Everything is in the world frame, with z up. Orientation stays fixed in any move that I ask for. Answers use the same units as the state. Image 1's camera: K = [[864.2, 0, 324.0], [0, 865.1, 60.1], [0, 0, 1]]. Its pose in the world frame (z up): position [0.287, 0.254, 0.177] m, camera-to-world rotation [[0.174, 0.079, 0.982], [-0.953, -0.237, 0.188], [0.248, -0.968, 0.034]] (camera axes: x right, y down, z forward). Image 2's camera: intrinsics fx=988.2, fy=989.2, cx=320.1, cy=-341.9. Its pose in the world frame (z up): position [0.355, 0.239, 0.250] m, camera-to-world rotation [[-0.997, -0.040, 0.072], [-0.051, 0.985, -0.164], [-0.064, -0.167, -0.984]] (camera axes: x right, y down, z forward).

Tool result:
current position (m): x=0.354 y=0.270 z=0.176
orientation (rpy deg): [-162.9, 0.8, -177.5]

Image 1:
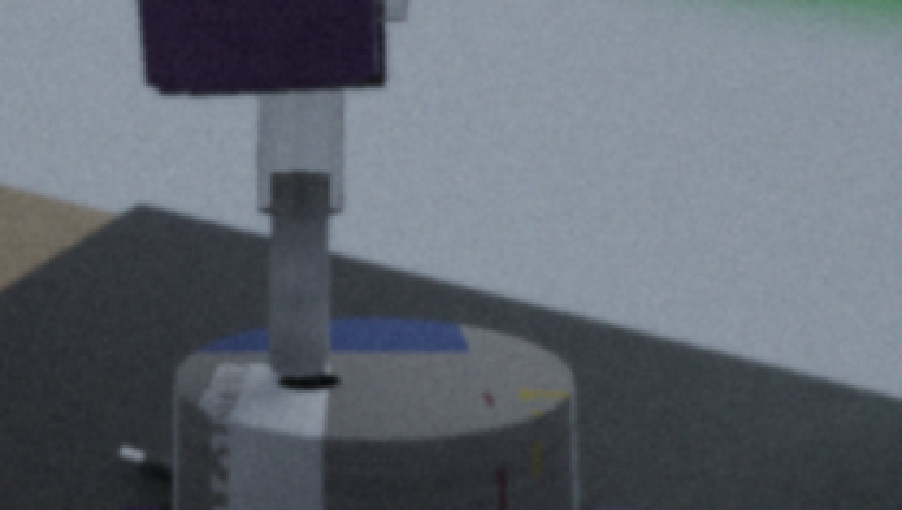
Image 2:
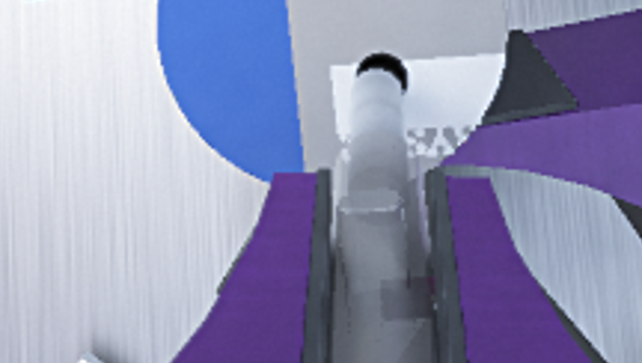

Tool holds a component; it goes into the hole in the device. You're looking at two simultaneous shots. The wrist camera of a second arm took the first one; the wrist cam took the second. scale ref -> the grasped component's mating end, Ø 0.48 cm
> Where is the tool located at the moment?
x=0.354 y=0.270 z=0.176
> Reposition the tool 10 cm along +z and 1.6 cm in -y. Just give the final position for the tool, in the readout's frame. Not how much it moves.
x=0.354 y=0.254 z=0.276
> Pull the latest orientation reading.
[-162.9, 0.8, -177.5]
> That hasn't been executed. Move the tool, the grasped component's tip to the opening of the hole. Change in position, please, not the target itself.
x=0.000 y=-0.001 z=-0.001
